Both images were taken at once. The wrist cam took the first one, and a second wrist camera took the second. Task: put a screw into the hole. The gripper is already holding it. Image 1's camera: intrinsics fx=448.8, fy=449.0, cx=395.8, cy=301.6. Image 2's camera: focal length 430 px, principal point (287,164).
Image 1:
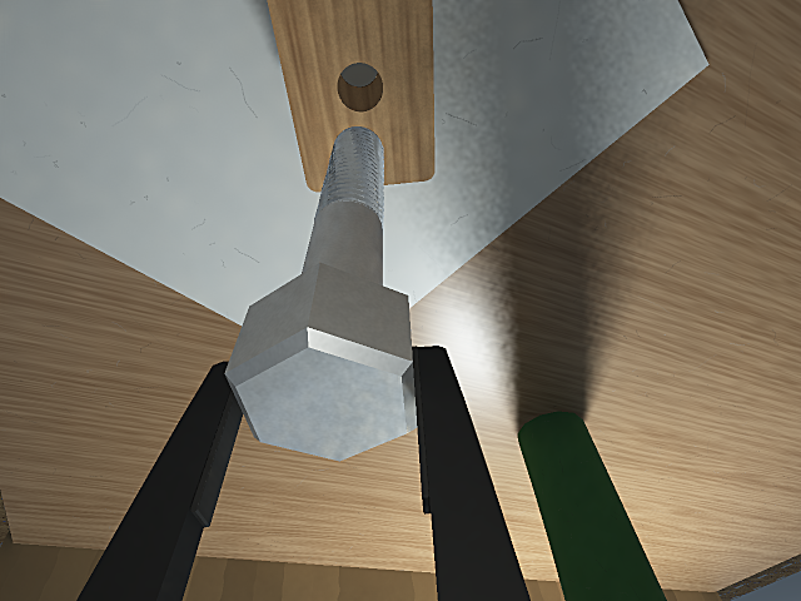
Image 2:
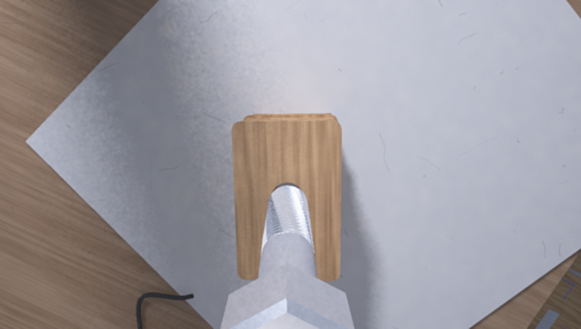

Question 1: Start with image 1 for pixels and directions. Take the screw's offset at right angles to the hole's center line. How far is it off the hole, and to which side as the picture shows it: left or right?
2 mm to the left

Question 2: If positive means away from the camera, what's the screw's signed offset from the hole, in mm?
+11 mm

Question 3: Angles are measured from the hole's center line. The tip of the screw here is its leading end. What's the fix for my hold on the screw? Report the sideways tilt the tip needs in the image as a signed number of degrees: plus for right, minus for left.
-4°

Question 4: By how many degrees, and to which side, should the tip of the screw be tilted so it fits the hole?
4° to the left
